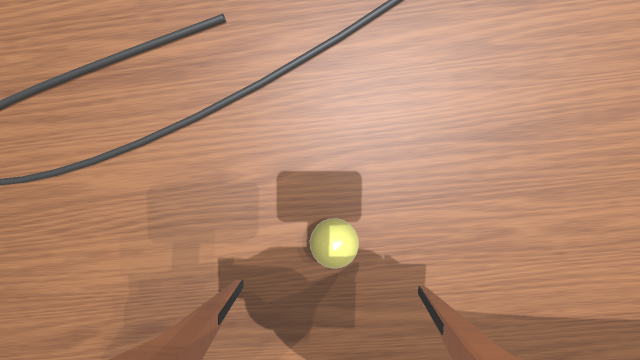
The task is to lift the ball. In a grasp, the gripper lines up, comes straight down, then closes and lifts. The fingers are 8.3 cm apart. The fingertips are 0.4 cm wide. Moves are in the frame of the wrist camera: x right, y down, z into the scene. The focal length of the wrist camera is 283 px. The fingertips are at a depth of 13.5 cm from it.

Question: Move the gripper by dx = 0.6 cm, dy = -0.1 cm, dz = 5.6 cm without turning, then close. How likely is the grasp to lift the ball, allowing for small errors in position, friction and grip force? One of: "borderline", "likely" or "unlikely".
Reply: borderline

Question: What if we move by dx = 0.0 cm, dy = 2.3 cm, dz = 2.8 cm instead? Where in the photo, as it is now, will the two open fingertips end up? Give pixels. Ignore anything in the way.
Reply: [256, 305] and [400, 311]

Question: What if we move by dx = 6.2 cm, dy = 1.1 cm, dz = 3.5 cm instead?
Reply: [360, 281] and [501, 286]
